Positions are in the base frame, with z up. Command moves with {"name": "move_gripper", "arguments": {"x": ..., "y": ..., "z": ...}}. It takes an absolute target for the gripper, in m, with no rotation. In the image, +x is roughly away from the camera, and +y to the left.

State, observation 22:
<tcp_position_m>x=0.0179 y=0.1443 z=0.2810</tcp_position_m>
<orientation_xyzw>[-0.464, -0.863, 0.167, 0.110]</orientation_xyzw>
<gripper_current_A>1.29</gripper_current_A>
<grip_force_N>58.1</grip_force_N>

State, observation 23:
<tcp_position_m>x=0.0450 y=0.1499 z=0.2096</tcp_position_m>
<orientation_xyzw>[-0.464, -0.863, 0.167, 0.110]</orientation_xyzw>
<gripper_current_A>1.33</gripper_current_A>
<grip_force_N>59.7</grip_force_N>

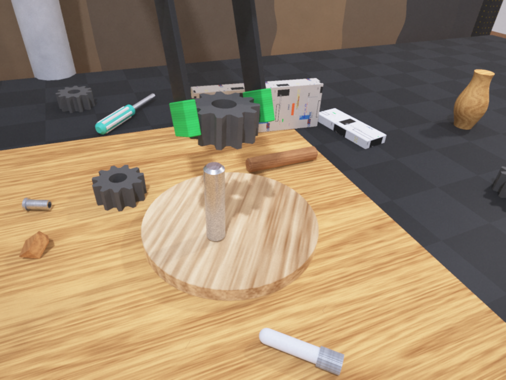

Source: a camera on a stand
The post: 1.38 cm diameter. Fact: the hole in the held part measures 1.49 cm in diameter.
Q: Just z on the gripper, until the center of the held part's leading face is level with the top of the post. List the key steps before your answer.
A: Now at x=0.0450 y=0.1499 z=0.2096
Move by x=0.0000 y=0.0000 z=-0.0196
x: 0.0450 + 0.0000 = 0.0450
y: 0.1499 + 0.0000 = 0.1499
z: 0.2096 - 0.0196 = 0.1900
Final answer: {"name": "move_gripper", "arguments": {"x": 0.0450, "y": 0.1499, "z": 0.1900}}
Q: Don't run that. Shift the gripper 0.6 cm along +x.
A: {"name": "move_gripper", "arguments": {"x": 0.0510, "y": 0.1499, "z": 0.2096}}
